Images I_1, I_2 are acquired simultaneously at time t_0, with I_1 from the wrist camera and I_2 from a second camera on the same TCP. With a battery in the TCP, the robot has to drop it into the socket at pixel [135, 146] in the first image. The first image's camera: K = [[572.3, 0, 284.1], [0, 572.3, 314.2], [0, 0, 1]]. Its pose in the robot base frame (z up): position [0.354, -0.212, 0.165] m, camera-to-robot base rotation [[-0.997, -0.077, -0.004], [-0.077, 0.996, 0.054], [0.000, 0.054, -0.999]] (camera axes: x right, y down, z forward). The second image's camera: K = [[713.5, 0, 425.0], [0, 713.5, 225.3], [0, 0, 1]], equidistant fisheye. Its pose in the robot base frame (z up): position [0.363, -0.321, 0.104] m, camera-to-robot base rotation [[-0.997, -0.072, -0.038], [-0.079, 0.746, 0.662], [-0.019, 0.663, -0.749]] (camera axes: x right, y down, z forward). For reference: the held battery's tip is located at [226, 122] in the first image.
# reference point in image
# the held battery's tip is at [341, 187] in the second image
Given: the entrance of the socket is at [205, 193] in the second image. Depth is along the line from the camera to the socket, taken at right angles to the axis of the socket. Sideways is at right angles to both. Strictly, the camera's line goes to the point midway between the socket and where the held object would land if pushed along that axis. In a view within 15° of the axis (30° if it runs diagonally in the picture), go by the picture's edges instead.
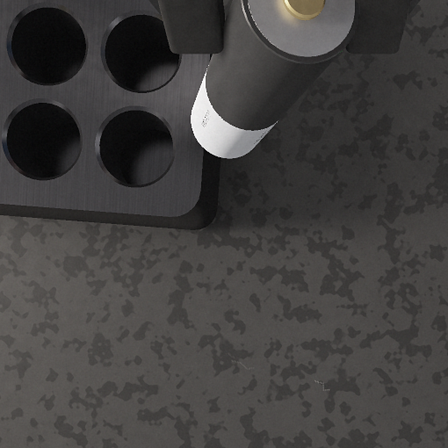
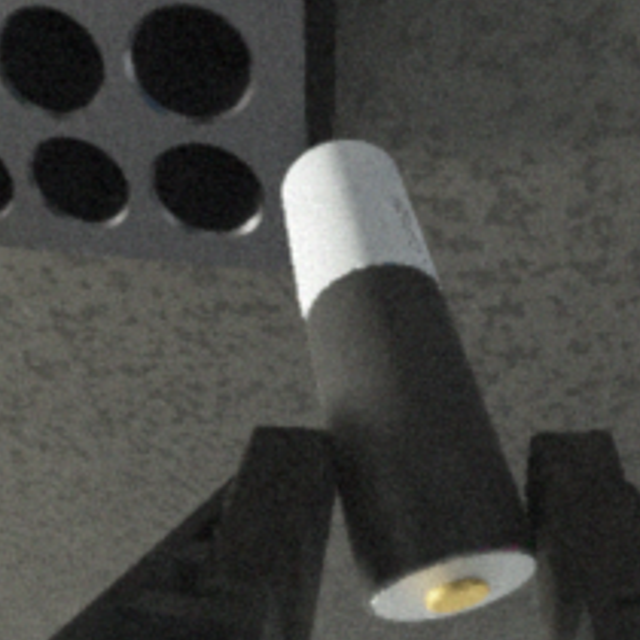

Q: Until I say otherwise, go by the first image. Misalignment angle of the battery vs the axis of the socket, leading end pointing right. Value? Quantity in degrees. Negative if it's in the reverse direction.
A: -15
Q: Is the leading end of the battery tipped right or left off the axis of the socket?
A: left
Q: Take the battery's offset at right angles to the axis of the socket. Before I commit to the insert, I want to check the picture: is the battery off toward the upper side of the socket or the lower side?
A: It's off toward the upper side in the picture.
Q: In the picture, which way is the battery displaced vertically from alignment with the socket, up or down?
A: Up
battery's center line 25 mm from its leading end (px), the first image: [246, 89]
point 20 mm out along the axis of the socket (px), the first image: [112, 125]
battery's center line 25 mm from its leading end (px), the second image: [372, 302]
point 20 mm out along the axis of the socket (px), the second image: [173, 276]
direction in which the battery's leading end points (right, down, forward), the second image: [-0.25, -0.64, 0.73]
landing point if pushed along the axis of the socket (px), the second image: [344, 170]
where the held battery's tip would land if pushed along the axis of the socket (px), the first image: [228, 127]
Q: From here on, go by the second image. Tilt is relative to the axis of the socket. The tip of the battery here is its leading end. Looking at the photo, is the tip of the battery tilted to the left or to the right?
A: To the left.
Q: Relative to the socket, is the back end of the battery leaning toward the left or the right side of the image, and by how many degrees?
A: Toward the right side, 14 degrees
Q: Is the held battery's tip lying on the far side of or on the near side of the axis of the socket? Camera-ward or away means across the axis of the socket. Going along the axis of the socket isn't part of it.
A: near side
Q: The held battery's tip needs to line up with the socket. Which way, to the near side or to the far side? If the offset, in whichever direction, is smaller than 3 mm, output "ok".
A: far side
